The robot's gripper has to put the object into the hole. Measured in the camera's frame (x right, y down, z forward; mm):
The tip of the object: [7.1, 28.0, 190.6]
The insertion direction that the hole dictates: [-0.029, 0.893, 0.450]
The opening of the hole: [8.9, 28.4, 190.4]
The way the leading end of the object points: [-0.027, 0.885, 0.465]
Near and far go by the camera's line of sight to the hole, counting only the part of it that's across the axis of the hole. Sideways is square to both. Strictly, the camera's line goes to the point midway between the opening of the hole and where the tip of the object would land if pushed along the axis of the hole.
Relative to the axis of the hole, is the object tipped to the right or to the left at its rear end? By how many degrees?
0.0°
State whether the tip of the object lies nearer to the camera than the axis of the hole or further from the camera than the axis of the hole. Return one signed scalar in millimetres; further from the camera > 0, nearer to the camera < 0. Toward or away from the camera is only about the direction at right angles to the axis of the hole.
0.2
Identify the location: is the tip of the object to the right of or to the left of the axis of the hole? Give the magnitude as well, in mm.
left, 1.8 mm
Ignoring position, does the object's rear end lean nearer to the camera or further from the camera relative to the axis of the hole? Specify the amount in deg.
nearer, 1.0°
